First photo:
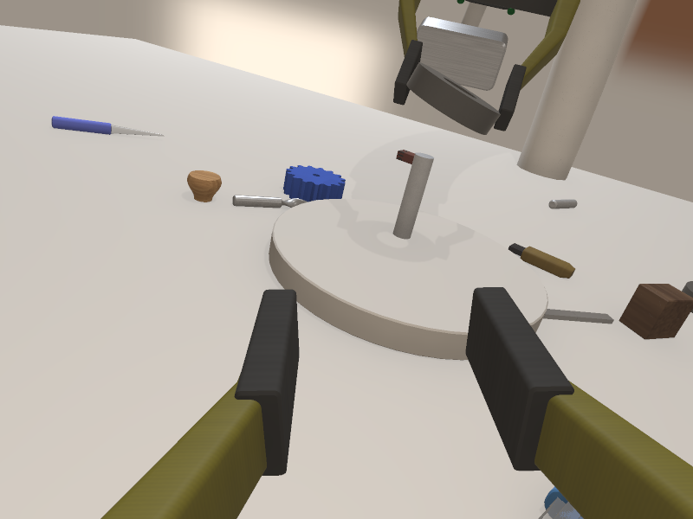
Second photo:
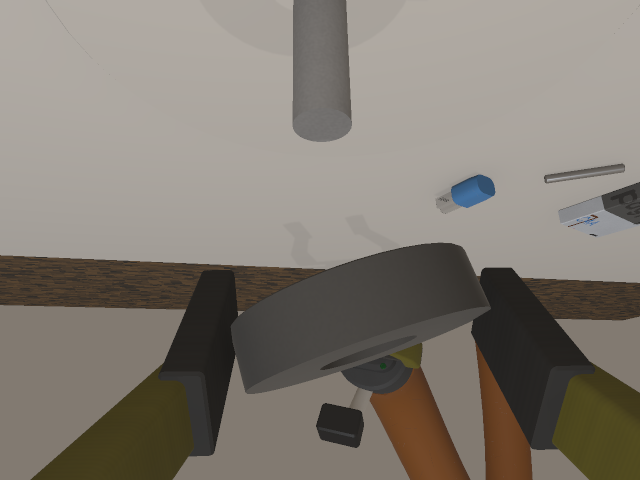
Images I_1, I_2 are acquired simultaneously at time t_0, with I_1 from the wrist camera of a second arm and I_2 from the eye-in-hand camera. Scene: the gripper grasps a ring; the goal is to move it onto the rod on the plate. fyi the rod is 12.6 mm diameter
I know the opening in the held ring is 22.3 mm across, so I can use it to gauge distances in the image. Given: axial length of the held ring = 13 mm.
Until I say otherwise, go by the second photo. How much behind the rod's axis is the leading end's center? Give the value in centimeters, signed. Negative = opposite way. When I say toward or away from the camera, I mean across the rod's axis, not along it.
1.90
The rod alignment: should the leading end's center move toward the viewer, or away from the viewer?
Toward
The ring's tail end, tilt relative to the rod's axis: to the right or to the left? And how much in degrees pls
Right, 17°
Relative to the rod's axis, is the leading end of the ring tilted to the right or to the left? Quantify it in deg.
Left, 17°
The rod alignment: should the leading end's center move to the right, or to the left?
Left
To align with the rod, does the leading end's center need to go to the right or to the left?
Left
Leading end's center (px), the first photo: (446, 109)
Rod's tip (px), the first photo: (424, 155)
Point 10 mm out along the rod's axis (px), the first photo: (429, 140)
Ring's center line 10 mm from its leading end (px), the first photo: (456, 93)
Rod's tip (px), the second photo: (322, 125)
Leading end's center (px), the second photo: (348, 295)
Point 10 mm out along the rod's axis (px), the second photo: (323, 167)
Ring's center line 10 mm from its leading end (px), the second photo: (363, 338)
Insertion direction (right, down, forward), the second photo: [-0.02, -0.94, 0.34]
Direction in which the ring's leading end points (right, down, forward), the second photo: [-0.31, -0.89, 0.33]
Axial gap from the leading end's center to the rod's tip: 3.26 cm
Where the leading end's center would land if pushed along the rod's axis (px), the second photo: (343, 168)
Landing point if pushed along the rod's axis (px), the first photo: (430, 163)
